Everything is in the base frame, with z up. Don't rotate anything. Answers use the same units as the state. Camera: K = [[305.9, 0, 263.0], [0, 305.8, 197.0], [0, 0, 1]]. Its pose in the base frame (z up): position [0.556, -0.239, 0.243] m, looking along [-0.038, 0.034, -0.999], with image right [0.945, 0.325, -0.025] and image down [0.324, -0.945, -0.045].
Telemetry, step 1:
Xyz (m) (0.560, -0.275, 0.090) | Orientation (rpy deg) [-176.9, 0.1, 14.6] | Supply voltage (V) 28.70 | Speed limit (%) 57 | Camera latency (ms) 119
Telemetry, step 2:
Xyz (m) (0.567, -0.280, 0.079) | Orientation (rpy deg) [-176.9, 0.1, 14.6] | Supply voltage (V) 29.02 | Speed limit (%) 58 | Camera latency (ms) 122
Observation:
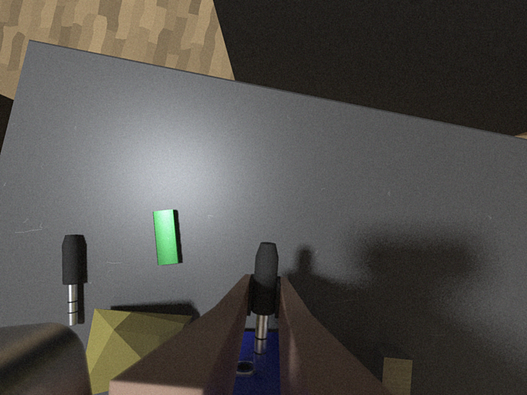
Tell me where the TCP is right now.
(0.567, -0.280, 0.079)
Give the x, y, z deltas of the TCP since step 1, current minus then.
(0.007, -0.005, -0.011)
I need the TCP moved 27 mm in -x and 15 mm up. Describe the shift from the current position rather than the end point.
(-0.027, 0.000, 0.015)
